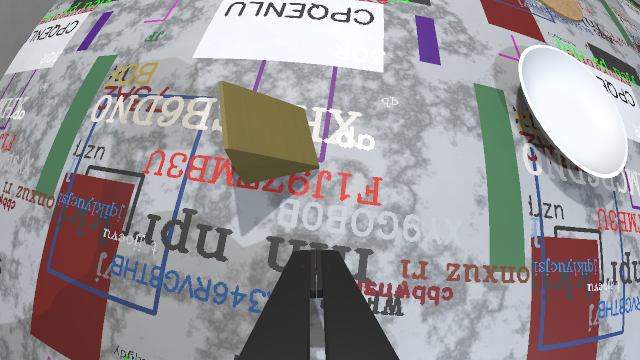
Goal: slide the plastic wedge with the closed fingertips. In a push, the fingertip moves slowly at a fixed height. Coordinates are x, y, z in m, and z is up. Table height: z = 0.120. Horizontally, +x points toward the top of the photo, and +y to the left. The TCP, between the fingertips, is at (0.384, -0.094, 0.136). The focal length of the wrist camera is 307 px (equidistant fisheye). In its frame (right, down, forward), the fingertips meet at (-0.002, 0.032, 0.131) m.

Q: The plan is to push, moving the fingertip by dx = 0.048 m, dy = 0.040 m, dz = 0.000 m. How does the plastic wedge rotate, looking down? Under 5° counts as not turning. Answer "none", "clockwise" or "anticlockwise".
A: clockwise

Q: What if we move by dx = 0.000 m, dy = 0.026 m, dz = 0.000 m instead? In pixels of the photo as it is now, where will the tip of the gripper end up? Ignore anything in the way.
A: (257, 252)
